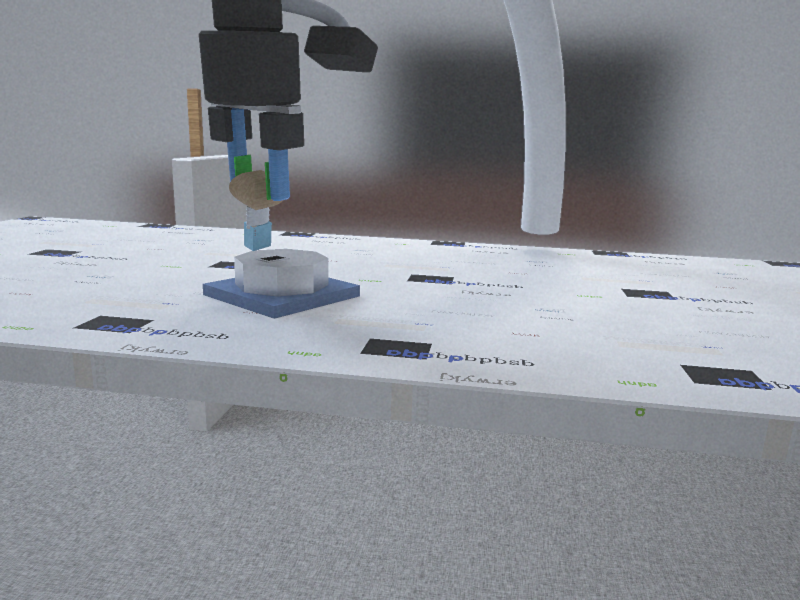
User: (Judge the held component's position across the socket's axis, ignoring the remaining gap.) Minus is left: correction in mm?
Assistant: 13 mm
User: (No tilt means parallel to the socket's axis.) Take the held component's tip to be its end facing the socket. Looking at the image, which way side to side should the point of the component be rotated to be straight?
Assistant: Right
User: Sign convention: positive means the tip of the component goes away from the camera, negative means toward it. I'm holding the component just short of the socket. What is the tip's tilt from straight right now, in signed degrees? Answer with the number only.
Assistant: 15
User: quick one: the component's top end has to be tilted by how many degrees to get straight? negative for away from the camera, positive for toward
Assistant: -15°
